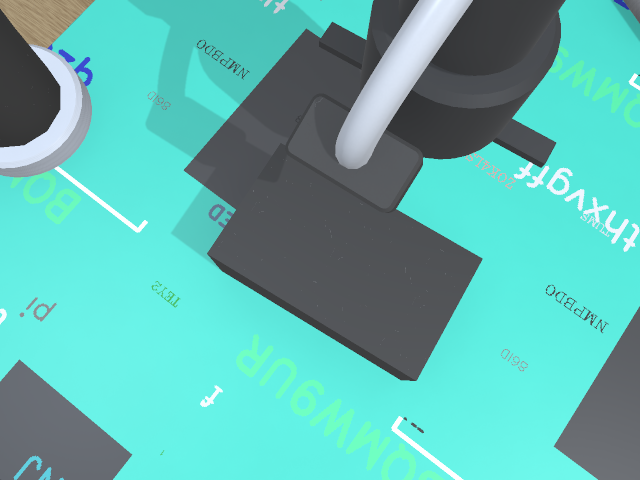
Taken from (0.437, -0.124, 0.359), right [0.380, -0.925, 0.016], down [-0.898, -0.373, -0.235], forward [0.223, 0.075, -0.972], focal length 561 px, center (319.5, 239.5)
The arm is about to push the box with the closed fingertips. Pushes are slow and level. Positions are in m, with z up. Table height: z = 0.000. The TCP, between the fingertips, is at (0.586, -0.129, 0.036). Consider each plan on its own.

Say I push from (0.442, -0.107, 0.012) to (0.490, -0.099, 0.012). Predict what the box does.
It slides, and turns clockwise by about 5° (seen from above).

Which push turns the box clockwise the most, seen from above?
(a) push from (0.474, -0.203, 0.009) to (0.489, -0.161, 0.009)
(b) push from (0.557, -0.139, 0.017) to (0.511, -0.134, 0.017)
(b)

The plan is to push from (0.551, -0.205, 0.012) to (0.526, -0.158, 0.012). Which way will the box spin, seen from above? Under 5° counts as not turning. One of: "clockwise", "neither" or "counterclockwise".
clockwise
